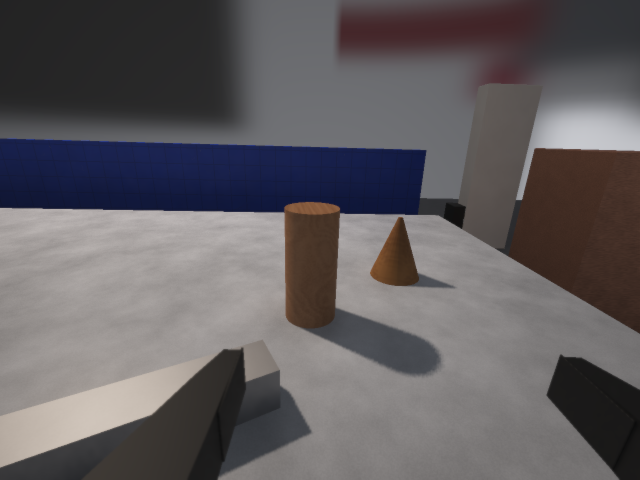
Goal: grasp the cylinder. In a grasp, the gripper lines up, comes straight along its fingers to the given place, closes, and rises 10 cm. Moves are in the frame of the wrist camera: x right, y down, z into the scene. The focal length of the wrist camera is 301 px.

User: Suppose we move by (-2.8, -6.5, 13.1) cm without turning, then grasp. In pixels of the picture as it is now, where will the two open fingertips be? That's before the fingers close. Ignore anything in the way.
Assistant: (251, 208) and (381, 211)

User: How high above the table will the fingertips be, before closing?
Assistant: 9.3 cm

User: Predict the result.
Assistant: It's held firmly, and lifts cleanly.

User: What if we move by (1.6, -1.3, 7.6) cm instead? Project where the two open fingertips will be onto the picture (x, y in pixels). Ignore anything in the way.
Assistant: (306, 287) and (477, 292)

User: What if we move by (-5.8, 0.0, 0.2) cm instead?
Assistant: (65, 366) and (368, 372)

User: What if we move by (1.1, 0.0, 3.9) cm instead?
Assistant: (290, 330) and (508, 336)

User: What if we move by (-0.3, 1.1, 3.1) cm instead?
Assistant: (254, 363) and (487, 369)
